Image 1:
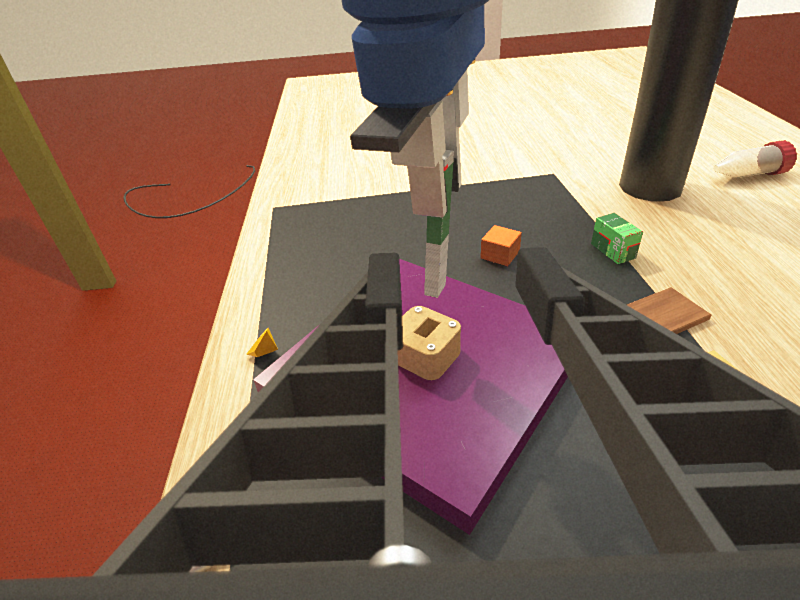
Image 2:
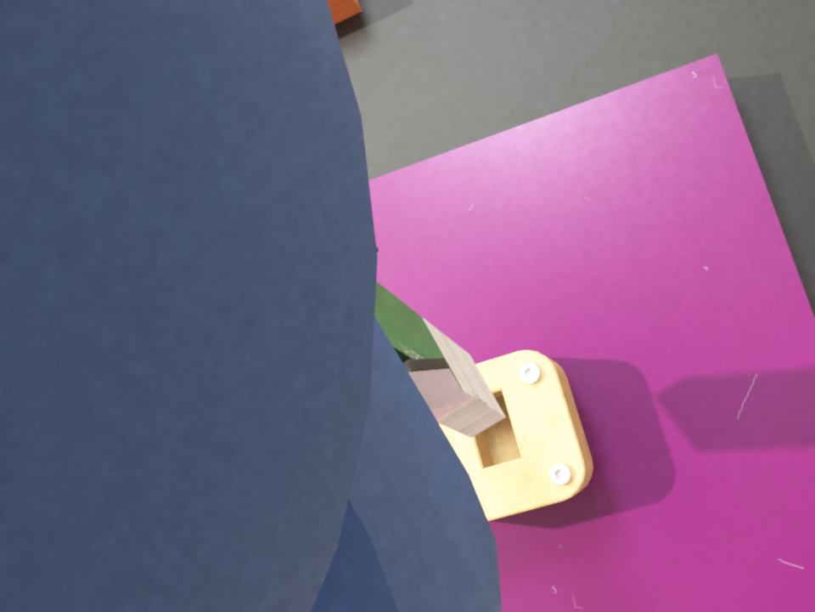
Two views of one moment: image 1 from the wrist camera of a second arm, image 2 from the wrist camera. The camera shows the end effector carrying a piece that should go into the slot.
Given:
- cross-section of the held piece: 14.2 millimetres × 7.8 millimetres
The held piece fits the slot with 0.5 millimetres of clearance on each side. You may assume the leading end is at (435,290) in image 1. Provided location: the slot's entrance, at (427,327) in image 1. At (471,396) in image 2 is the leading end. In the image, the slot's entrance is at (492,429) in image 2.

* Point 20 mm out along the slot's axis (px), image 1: (426,301)
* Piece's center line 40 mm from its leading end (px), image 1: (438,225)
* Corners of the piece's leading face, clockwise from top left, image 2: (440,376), (469,358), (503,416), (472,435)
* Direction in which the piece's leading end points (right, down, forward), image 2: [0.31, 0.24, 0.92]
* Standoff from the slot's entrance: 24.6 mm
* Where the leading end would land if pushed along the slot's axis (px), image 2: (494,400)
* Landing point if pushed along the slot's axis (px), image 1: (435,322)
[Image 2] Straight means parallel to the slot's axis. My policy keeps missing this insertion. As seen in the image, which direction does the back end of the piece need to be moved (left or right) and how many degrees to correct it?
Right, 2 degrees
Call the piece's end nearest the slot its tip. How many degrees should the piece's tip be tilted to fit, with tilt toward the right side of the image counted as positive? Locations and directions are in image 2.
-2°
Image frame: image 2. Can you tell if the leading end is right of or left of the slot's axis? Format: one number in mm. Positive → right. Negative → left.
0.5
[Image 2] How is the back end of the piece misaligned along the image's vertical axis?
Tilted up
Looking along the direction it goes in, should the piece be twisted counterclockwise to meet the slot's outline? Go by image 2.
No.
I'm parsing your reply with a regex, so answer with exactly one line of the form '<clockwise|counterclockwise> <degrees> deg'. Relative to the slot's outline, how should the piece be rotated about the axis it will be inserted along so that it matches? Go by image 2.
clockwise 15 deg
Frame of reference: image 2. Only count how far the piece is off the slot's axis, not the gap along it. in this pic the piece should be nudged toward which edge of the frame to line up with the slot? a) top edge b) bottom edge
b
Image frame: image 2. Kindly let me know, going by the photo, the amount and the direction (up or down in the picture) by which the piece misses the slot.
Up, 6.3 mm
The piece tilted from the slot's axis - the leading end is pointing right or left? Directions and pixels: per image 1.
Left
